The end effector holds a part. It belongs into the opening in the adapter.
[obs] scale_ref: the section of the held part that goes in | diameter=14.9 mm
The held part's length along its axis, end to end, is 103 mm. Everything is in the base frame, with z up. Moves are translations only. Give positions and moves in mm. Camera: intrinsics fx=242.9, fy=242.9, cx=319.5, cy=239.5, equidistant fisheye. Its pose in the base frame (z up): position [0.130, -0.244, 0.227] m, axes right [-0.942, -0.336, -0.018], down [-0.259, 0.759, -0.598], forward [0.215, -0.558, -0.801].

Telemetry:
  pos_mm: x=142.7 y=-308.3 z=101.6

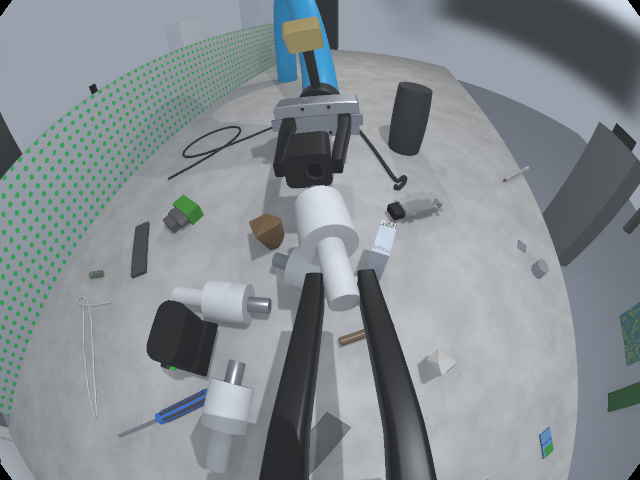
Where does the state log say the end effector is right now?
x=142.7 y=-308.3 z=101.6
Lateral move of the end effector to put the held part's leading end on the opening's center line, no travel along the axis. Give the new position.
x=142.8 y=-308.9 z=108.0
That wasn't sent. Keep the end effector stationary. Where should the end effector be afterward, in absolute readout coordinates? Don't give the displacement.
x=142.7 y=-308.3 z=101.6
